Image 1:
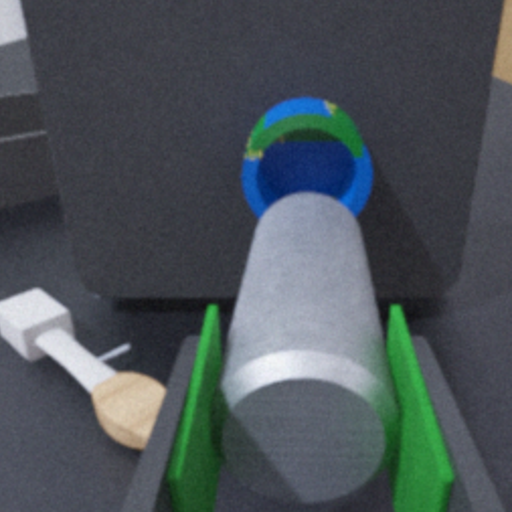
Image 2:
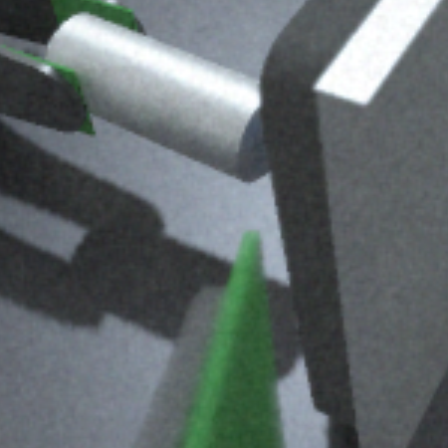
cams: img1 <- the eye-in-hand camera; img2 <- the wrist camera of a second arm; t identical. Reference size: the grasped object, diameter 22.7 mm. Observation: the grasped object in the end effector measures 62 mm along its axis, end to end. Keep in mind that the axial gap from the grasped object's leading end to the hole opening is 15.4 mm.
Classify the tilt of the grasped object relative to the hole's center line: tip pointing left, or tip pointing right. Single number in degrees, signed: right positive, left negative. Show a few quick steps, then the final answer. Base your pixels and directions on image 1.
Tip at [308, 241]
50 mm back along its center line: [304, 382]
If it were straight, that would be at [317, 397]
The difference has a component of 11.8 px left
At about 7.44 px/mm, that's 11.8 / 7.44 = 1.6 mm
Its back end leans asin(1.6 / 50) = 2° that way, so its tip points right
=> 2
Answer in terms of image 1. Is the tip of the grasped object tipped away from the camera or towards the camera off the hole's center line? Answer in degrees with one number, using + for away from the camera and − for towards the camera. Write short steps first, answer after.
Tip at [308, 241]
50 mm back along its center line: [304, 382]
If it were straight, that would be at [317, 397]
The difference has a component of 15.5 px towards the camera
At about 5.8 px/mm, that's 15.5 / 5.8 = 2.7 mm
Its back end leans asin(2.7 / 50) = 3° that way, so its tip points away from the camera
=> 3
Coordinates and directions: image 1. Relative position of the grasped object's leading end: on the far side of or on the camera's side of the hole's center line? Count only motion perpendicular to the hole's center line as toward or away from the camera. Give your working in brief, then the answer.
Image 1: tip at [308, 241], hole at [307, 178]
Image 2: tip at [271, 139], hole at [328, 133]
Let g be the gap along the axis, d the offset away from image 1's camera, and s the offset to the right in image 1
s ≈ -0.7 mm
In image 1 it looks 13.2 mm out along the axis: 0.32 g + 0.95 d + 0.01 s = 13.2
In image 2 it looks 11.8 mm out along the axis: 0.93 g - 0.27 d + 0.26 s = 11.8
Solving: g = 15.4 mm, d = 8.7 mm
=> Far side
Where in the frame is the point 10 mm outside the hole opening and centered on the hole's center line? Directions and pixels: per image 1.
[308, 194]
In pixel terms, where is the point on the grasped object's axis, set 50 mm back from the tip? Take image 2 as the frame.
[102, 68]
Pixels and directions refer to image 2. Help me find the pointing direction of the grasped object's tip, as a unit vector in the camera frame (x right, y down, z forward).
[0.90, 0.36, -0.24]
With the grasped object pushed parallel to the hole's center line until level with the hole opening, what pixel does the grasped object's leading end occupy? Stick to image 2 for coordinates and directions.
[331, 160]
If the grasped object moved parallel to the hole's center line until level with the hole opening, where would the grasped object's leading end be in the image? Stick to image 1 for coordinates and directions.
[306, 213]
